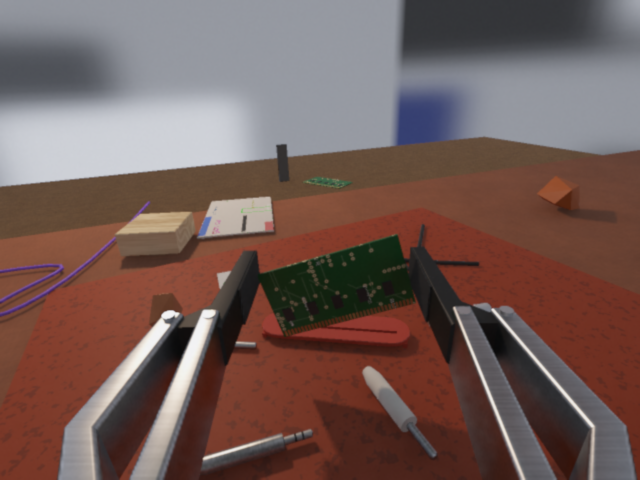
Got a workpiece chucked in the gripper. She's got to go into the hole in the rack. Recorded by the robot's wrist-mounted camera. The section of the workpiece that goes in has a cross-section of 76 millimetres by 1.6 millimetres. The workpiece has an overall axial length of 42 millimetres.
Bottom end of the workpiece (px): [348, 320]
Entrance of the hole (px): [337, 328]
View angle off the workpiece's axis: 55.8°
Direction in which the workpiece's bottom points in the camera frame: [0.31, 0.88, 0.35]
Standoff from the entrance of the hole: 27 mm
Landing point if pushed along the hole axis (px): [348, 357]
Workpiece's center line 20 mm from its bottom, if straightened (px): [348, 289]

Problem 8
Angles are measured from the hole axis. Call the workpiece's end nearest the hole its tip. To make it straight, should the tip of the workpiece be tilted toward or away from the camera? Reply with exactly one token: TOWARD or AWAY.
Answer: AWAY

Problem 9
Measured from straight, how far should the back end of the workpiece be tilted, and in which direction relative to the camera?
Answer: 1.7°, toward the camera

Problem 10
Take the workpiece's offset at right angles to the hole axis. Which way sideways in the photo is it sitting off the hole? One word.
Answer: right

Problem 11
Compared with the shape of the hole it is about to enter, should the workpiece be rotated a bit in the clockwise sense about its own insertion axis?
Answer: Yes

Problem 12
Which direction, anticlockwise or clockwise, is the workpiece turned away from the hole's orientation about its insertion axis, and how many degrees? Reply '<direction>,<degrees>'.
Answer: anticlockwise,7.5

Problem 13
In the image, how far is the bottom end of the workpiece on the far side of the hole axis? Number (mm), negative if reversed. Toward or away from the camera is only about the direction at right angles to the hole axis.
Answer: -27

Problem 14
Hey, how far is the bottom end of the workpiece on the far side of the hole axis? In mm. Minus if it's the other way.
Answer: -27

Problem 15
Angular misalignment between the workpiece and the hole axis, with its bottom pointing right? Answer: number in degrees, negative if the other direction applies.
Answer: 16.4
